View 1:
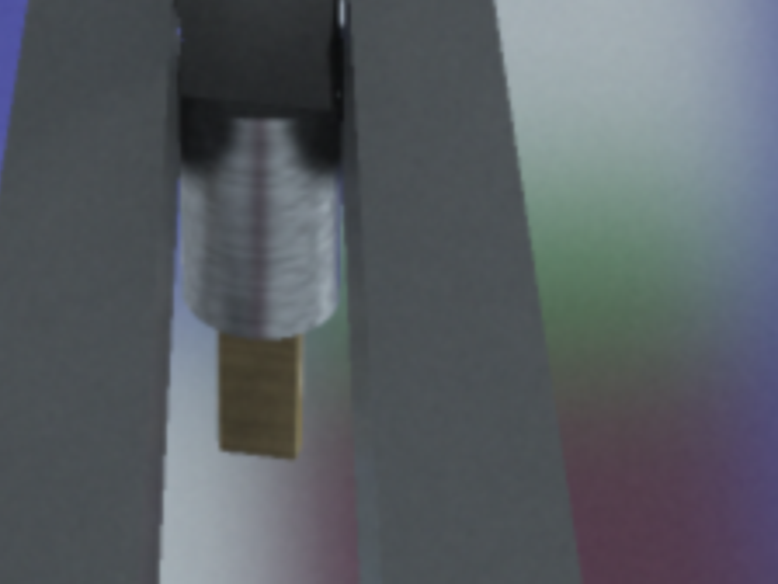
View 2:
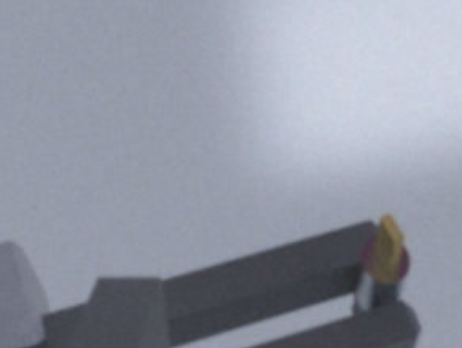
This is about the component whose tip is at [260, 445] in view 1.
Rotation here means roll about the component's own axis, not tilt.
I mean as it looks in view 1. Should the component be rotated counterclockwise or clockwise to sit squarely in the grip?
Counterclockwise

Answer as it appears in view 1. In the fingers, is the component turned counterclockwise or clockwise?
Clockwise
